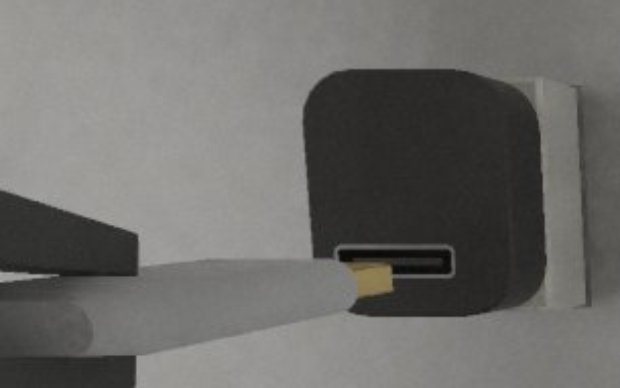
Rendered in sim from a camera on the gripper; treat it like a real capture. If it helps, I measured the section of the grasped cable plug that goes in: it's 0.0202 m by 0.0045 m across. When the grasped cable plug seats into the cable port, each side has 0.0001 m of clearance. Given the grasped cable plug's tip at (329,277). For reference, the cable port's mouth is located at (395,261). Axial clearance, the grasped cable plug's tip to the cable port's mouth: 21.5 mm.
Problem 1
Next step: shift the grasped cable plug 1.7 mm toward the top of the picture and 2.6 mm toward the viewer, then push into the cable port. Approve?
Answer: Not yet. That move goes the wrong way. Tilt the grasped cable plug's rear end 3° toward the top of the picture, pivoting on its tip. Shift the grasped cable plug 1.7 mm toward the top of the picture and 2.6 mm away from the viewer. Then guide it straight in.
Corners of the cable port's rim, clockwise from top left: (337,248), (450,248), (452,274), (339,274)
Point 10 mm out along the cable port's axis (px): (359,264)
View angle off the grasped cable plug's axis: 35°
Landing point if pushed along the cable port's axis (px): (410,269)
